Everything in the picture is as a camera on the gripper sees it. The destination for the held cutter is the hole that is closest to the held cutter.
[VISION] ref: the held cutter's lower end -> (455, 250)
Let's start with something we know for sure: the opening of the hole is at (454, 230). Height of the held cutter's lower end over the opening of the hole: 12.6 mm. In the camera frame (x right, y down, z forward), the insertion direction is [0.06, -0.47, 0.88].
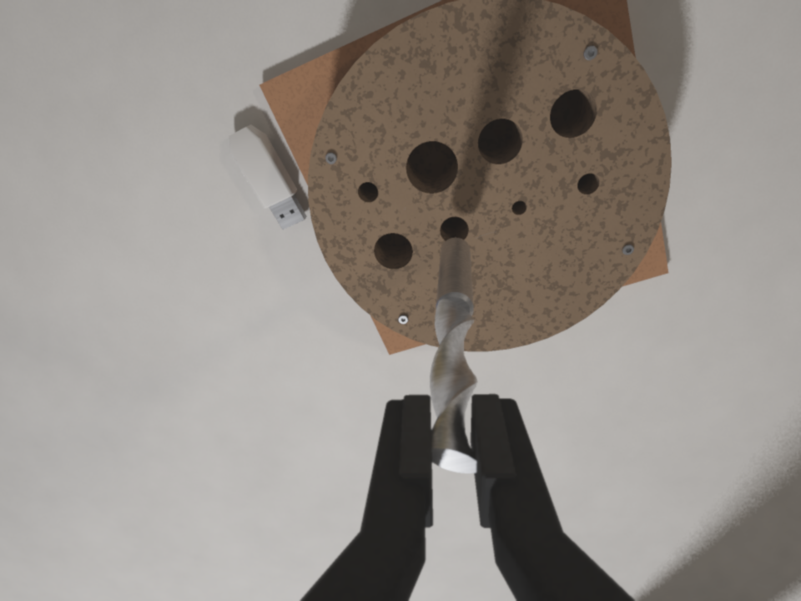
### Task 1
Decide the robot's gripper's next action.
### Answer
Swing the held cutter's rear end 2° right, pivoting on its leading end. Shift the held cutter 3 mm towards the camera. Then guide it straight in.
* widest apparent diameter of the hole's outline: 29 px
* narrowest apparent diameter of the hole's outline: 27 px
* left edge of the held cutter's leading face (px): (443, 251)
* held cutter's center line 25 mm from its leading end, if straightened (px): (458, 280)
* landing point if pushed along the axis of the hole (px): (454, 238)
